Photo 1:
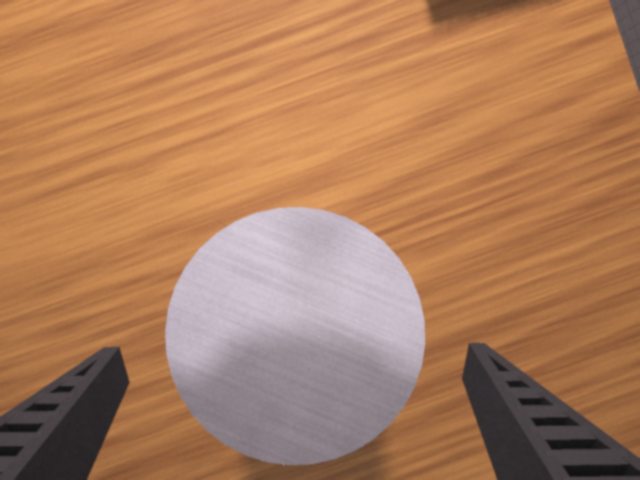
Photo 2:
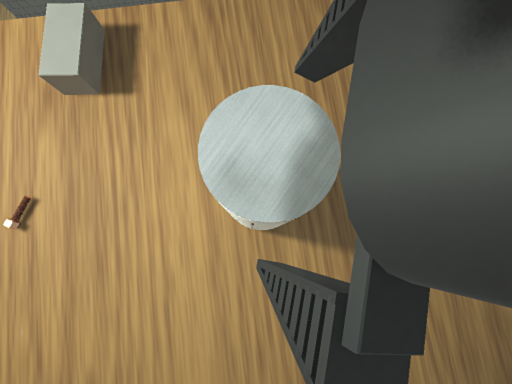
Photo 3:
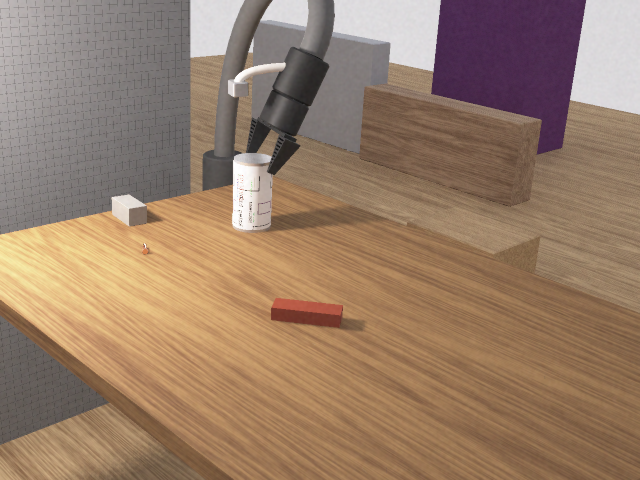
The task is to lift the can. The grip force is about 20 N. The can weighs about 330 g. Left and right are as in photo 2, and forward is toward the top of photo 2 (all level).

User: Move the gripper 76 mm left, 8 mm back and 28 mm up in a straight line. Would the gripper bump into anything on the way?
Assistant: No.
